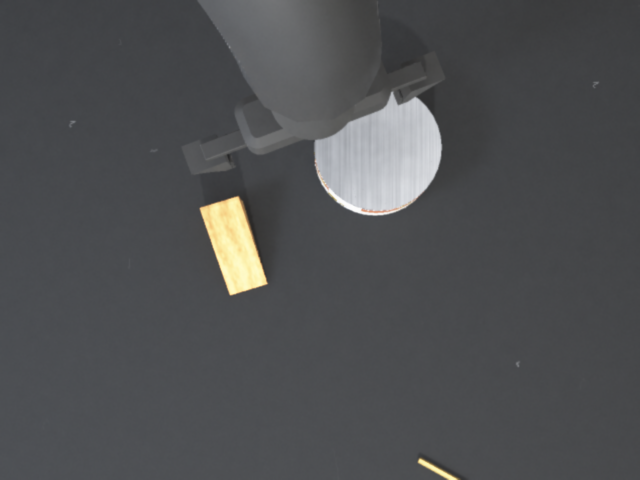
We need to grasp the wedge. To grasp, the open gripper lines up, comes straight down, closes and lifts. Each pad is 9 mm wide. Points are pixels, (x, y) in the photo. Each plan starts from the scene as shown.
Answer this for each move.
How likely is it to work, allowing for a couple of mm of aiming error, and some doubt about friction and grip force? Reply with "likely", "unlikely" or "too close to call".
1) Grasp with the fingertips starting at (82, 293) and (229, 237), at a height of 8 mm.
unlikely
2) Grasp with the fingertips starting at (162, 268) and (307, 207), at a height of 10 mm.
likely
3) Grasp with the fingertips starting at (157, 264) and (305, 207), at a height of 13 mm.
likely
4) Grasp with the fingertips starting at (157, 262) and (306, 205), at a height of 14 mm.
likely
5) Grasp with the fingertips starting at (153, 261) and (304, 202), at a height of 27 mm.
unlikely
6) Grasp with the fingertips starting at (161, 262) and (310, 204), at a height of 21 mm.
too close to call
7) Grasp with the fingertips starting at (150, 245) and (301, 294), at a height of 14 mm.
unlikely
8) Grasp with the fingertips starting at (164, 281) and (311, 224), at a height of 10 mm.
likely
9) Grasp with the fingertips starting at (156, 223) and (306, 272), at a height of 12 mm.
unlikely
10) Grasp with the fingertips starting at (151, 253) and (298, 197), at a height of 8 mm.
likely
